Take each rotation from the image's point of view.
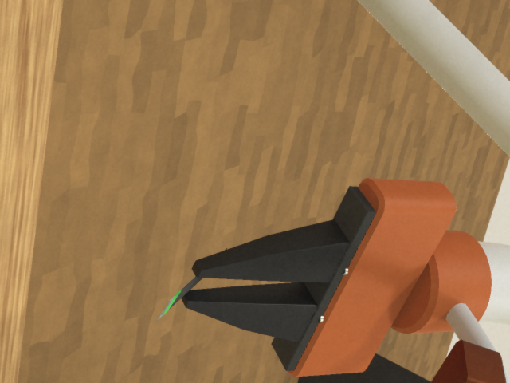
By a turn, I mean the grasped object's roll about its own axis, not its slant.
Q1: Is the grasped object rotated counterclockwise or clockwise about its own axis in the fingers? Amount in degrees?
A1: 10° clockwise
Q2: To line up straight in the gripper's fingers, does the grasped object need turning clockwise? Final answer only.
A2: No
